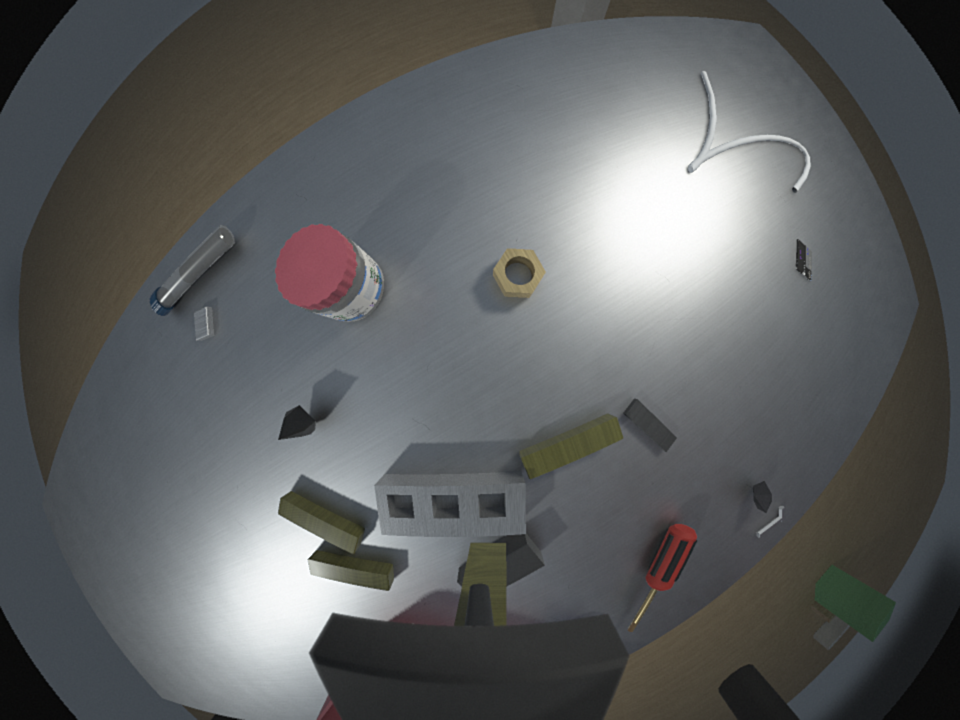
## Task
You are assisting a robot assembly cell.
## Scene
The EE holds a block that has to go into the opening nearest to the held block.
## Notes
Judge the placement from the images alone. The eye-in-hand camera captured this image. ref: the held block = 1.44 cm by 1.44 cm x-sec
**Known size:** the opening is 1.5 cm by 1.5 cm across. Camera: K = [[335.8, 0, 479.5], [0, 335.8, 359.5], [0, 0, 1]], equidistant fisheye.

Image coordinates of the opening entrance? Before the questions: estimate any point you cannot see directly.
(492, 505)
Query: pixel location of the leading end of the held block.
(488, 556)
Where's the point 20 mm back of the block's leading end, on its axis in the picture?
(486, 583)
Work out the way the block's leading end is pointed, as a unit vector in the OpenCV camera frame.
[0.07, 0.02, 1.00]
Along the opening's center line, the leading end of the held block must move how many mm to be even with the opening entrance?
52.0 mm
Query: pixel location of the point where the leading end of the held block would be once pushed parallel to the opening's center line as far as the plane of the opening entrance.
(487, 506)
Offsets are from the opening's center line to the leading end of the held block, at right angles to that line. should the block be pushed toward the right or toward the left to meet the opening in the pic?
toward the right
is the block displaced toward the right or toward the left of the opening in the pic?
toward the left
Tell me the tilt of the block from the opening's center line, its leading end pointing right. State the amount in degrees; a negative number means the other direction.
2.9
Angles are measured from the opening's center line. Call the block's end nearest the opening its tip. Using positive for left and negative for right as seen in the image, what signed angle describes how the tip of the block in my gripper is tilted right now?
-2.9°
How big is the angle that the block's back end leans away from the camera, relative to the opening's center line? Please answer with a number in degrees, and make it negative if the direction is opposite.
-1.1
